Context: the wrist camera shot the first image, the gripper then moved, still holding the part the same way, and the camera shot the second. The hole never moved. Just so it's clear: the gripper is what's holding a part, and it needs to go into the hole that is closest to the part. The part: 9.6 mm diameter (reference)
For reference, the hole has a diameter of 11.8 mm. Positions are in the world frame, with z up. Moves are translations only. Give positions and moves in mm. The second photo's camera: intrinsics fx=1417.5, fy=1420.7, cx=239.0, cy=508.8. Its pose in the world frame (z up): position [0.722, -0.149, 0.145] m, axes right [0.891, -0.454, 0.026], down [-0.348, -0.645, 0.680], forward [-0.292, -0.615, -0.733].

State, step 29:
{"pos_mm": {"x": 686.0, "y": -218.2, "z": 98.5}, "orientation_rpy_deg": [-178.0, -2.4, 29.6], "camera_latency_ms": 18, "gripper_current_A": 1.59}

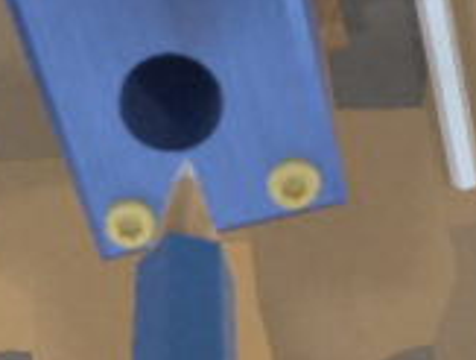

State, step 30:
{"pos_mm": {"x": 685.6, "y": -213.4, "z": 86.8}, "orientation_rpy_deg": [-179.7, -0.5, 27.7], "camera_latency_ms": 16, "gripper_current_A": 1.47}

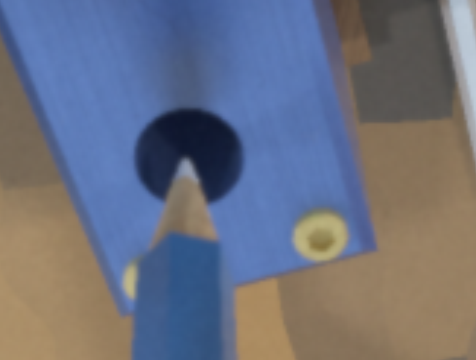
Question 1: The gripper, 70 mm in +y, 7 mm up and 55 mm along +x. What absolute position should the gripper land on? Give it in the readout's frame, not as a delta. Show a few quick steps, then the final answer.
Now at {"x": 685.6, "y": -213.4, "z": 86.8}
Move by {"x": 55.0, "y": 70.0, "z": 7.0}
x: 685.6 + 55.0 = 740.6
y: -213.4 + 70.0 = -143.4
z: 86.8 + 7.0 = 93.8
So: {"x": 740.6, "y": -143.4, "z": 93.8}
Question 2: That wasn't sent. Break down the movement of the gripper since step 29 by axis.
{"x": -0.4, "y": 4.8, "z": -11.7}
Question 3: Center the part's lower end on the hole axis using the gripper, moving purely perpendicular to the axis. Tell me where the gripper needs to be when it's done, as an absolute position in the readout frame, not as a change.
{"x": 686.1, "y": -213.2, "z": 86.8}
